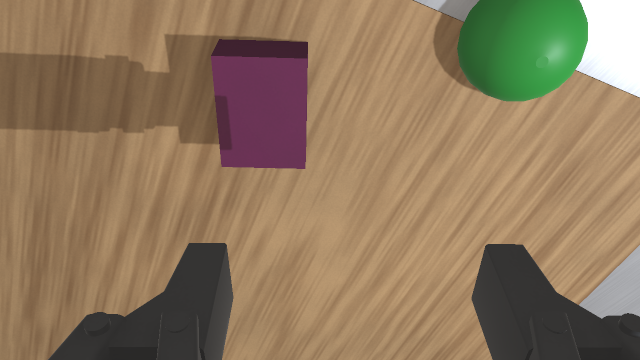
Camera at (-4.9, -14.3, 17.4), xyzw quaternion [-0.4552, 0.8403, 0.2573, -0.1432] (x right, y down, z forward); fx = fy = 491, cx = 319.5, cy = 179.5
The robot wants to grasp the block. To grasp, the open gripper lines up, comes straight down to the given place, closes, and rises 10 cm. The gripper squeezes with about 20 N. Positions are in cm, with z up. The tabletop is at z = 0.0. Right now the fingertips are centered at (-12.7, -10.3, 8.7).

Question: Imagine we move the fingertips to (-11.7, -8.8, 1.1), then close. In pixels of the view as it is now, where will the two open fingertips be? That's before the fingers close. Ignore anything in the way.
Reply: (209, 126) and (373, 127)

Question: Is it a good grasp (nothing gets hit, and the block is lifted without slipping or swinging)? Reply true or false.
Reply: true

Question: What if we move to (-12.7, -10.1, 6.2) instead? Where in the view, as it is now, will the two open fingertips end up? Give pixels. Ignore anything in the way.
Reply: (235, 214) and (446, 215)

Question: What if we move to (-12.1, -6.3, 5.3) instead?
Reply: (137, 233) and (326, 234)
